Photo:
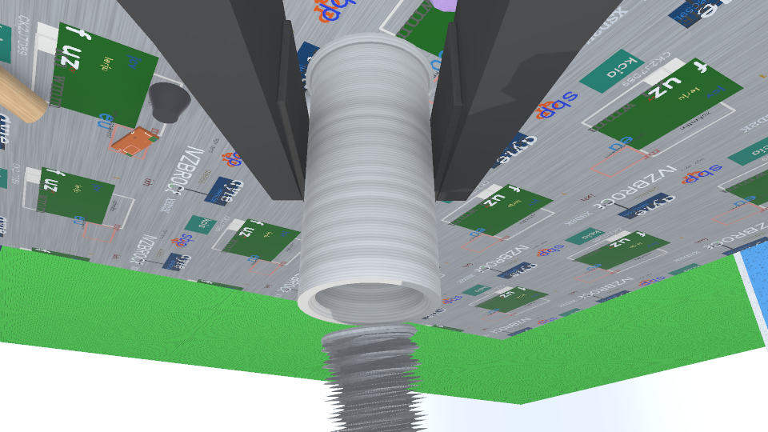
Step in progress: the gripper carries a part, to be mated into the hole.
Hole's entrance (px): (369, 304)
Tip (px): (368, 331)
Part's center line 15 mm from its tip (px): (377, 410)
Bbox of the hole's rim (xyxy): [315, 285, 423, 321]
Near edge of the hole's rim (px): (369, 285)
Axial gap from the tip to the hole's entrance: 3.8 mm
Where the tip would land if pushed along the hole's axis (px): (368, 313)
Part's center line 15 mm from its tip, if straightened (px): (368, 410)
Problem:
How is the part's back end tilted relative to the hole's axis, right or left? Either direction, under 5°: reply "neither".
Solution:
Right
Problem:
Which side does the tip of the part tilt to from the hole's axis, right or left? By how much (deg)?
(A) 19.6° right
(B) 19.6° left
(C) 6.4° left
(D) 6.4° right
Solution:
C
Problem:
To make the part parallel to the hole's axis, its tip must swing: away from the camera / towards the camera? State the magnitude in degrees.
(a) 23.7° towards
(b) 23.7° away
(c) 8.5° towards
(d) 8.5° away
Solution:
d
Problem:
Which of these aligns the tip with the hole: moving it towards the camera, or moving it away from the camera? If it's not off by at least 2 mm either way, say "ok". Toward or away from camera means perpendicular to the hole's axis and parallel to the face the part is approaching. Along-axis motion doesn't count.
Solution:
Towards
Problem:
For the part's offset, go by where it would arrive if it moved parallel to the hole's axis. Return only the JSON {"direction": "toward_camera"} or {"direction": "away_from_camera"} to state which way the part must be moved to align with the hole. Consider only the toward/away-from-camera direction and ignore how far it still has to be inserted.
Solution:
{"direction": "toward_camera"}
